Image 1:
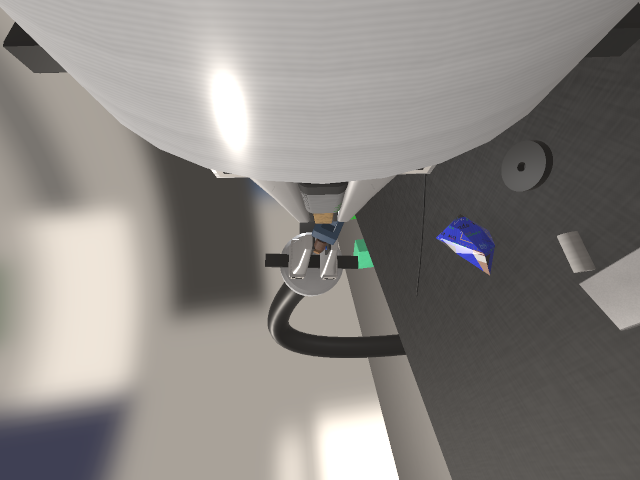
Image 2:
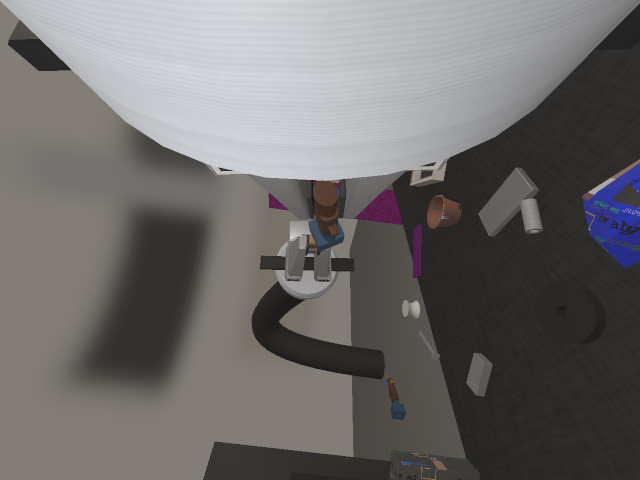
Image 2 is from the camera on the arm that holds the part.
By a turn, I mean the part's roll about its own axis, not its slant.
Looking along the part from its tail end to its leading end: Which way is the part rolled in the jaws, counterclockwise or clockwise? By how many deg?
Counterclockwise, 23°

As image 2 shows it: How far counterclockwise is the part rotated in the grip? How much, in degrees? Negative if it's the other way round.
23

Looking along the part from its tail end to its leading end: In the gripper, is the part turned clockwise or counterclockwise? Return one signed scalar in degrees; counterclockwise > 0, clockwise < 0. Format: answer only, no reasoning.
23

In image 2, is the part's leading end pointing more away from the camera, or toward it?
Away

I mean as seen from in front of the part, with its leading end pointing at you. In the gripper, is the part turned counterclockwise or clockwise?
Clockwise
